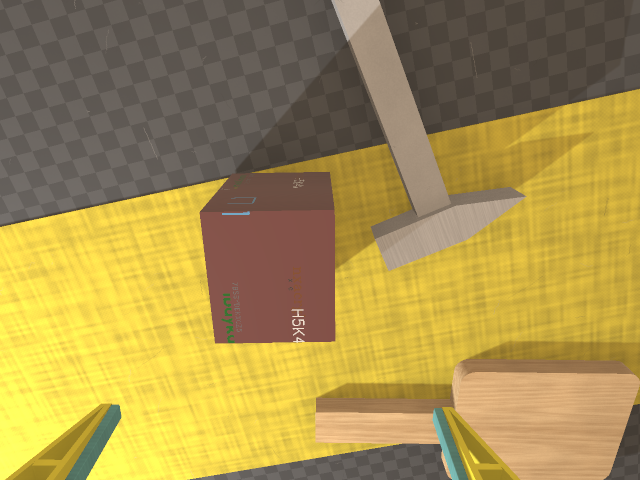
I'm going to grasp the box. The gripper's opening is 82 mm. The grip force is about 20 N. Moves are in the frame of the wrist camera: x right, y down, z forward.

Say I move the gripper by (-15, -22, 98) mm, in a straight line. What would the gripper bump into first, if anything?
Nothing
